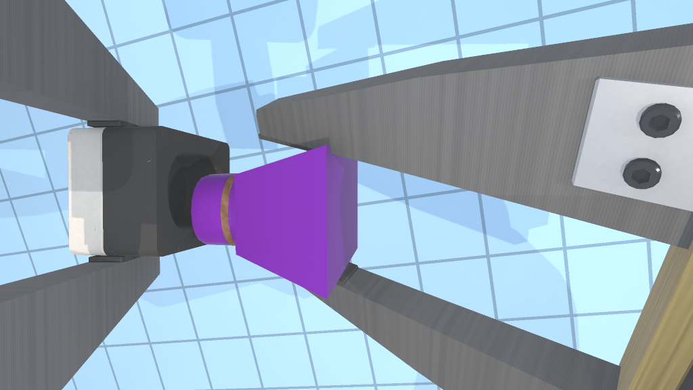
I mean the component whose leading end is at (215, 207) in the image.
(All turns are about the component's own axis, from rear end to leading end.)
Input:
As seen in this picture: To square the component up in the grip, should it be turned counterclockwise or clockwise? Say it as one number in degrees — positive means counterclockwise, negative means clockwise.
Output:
29

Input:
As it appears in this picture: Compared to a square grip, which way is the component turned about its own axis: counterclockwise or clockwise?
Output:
Clockwise

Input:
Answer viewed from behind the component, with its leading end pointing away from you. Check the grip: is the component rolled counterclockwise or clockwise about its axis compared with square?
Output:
Clockwise

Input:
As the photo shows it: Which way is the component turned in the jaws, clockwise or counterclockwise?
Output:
Clockwise
